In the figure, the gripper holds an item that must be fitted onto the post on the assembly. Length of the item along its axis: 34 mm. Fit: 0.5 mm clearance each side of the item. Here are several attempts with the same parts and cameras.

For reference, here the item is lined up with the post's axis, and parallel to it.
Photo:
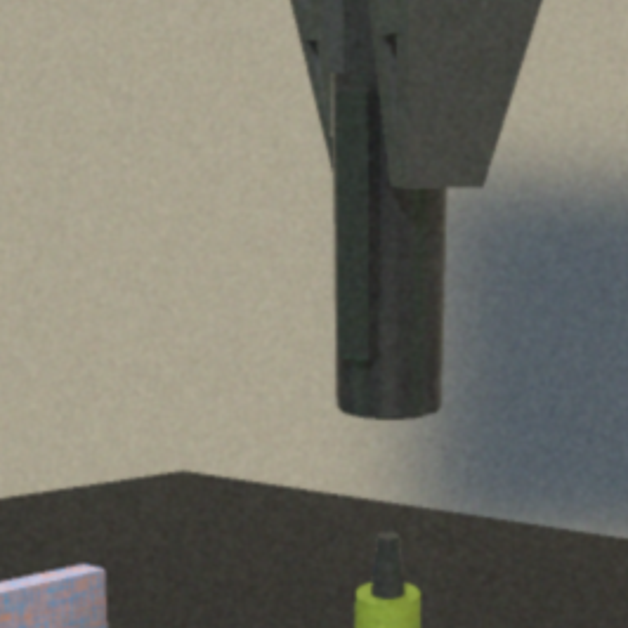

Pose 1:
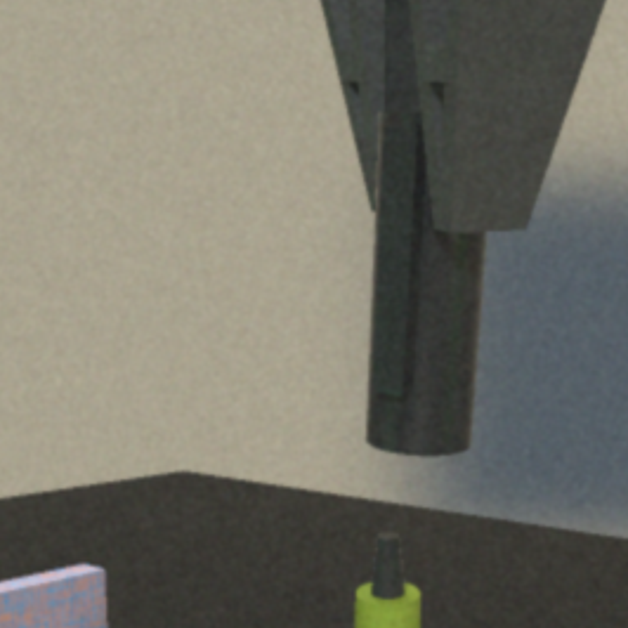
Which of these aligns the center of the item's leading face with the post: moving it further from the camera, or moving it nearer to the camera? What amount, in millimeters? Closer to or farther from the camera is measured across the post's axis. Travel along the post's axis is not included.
further, 1.8 mm

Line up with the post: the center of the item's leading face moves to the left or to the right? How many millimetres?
left, 3.4 mm

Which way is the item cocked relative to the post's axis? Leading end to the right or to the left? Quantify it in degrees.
left, 3°
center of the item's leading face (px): (418, 444)

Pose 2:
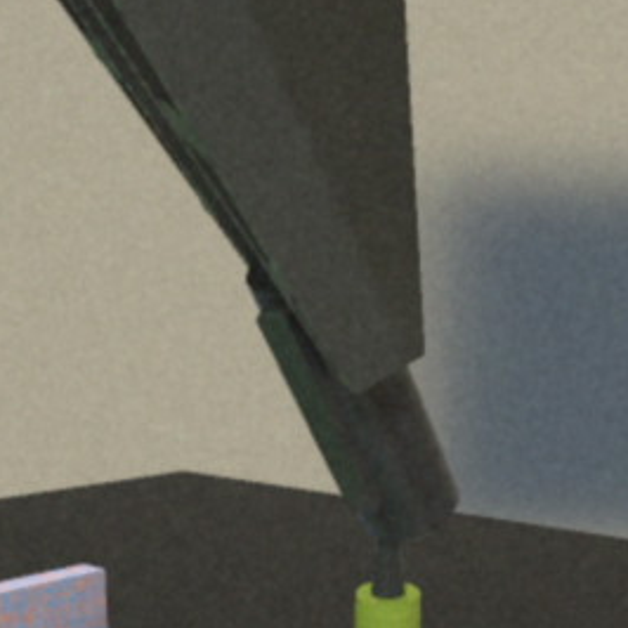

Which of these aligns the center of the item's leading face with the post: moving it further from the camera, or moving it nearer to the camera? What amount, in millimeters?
nearer, 1.3 mm

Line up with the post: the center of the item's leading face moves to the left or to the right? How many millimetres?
left, 2.8 mm

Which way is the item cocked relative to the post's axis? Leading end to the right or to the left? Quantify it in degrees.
right, 20°
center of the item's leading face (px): (412, 509)

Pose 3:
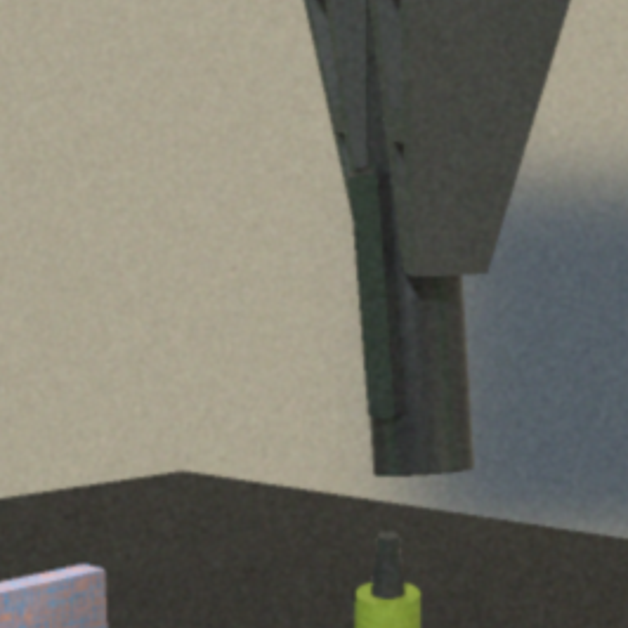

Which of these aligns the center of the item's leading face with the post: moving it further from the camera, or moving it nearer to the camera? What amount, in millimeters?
nearer, 3.2 mm

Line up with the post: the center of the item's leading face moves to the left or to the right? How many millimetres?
left, 4.2 mm

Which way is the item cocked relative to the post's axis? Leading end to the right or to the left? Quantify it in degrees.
right, 5°
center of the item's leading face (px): (424, 472)

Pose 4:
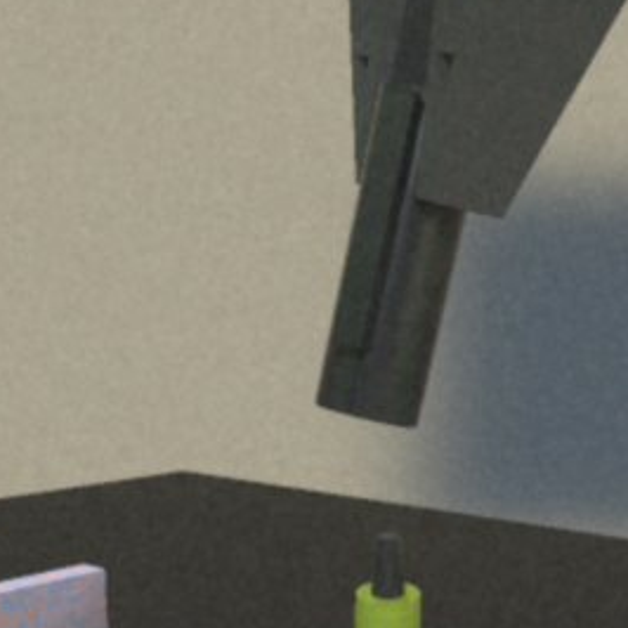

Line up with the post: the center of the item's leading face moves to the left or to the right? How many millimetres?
right, 2.7 mm

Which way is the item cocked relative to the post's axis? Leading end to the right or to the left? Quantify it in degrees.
left, 13°
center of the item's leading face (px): (365, 416)

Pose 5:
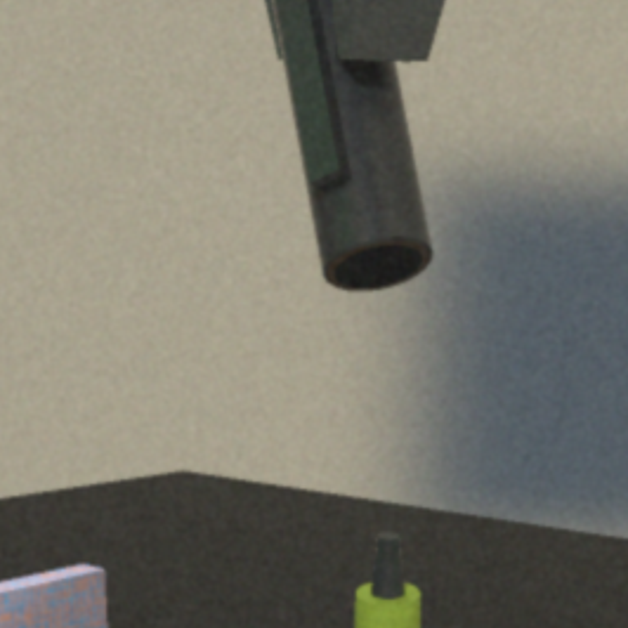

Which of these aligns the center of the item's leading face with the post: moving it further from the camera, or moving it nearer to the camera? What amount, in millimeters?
further, 1.4 mm

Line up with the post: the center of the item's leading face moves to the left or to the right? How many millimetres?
right, 1.2 mm

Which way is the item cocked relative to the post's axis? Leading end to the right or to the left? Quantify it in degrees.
right, 11°
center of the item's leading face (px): (378, 267)
